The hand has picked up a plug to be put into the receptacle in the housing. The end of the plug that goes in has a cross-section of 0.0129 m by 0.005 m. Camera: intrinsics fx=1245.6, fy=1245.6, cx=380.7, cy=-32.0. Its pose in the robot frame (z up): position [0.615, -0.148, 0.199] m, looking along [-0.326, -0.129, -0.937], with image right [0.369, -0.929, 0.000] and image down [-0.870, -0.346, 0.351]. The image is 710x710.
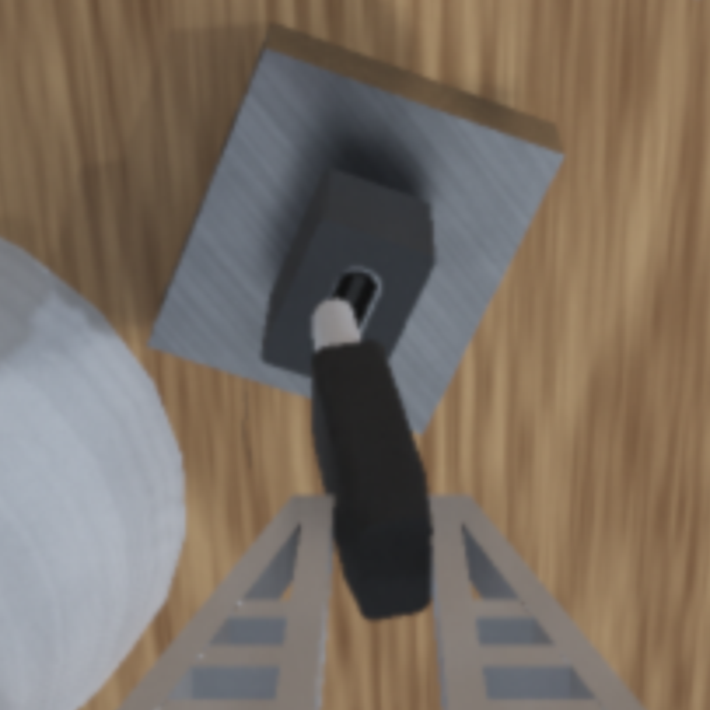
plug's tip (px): [332, 340]
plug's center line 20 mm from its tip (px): [363, 449]
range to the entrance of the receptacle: 17.5 cm
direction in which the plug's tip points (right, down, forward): [-0.21, -0.35, 0.91]
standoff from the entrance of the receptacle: 8 mm
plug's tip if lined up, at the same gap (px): [345, 348]
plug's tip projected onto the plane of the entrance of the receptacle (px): [335, 303]
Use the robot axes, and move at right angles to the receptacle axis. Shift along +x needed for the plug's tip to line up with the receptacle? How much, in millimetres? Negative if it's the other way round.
-1
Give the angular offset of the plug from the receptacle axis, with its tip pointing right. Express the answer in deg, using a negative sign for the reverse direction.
-12
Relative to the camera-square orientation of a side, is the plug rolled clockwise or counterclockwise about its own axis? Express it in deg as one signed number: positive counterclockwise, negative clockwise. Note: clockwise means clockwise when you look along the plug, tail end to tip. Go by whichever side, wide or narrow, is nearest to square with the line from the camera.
-12
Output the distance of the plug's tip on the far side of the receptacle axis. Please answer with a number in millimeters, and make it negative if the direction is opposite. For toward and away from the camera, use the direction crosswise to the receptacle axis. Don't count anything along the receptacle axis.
-1
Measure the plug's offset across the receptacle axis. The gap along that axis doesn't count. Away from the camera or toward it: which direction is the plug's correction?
Away from the camera.
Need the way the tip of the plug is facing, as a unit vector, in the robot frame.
[-0.07, 0.20, -0.98]
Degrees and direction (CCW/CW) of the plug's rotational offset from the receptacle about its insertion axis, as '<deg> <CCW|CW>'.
22 CCW
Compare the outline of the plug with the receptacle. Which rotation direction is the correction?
Clockwise
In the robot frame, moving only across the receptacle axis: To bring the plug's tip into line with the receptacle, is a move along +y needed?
no
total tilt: 12°
